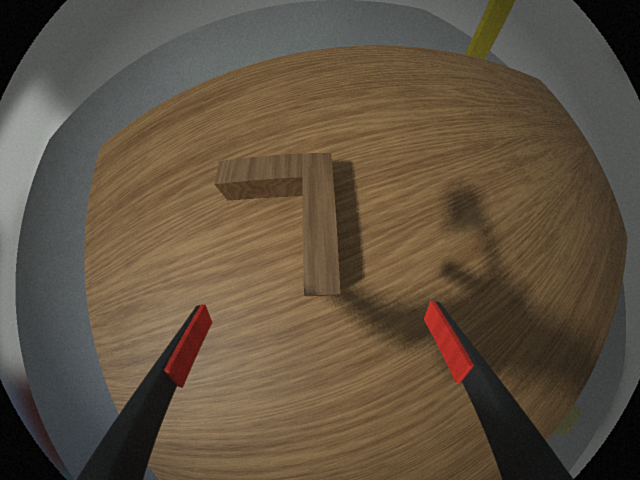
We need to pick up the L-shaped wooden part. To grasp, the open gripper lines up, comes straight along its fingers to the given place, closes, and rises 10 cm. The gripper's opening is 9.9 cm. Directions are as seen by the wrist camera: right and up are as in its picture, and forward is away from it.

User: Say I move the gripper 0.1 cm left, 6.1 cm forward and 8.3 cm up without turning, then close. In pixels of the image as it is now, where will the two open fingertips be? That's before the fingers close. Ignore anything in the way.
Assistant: (250, 171) and (385, 170)

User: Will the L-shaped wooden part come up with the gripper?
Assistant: No
